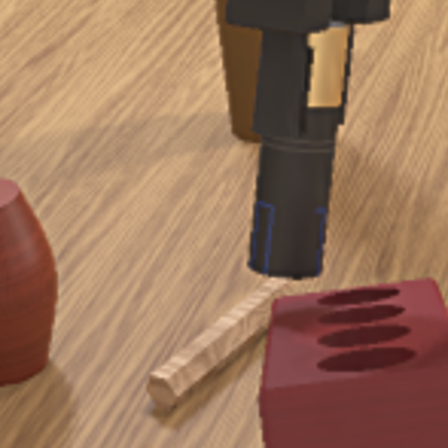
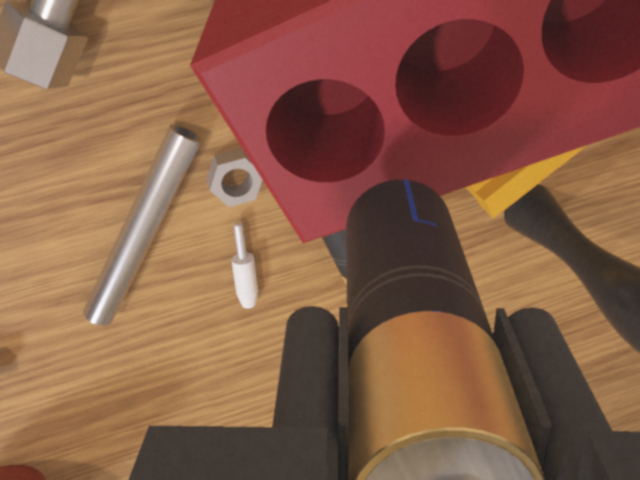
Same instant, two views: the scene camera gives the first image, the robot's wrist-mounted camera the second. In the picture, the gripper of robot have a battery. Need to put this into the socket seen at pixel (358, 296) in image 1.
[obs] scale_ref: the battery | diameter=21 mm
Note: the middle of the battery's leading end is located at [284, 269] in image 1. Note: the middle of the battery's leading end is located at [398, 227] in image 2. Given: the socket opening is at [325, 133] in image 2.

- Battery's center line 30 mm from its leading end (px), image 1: [296, 163]
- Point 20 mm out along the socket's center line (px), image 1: [350, 225]
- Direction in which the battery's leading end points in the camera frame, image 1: [-0.11, 0.99, 0.06]
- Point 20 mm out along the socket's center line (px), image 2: [323, 193]
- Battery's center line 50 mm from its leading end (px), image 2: [426, 386]
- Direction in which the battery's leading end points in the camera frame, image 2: [0.03, -0.44, 0.90]
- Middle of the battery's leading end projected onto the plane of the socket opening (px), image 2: [394, 194]
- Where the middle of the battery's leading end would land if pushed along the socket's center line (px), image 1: [289, 309]
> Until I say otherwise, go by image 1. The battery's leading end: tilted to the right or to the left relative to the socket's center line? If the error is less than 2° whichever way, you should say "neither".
Left
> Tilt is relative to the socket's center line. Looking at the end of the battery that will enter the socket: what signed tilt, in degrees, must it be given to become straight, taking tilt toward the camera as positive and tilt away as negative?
5.9°
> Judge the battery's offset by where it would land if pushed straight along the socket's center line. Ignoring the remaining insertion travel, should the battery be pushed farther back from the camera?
Yes.
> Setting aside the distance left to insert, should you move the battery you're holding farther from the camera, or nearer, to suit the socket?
Farther
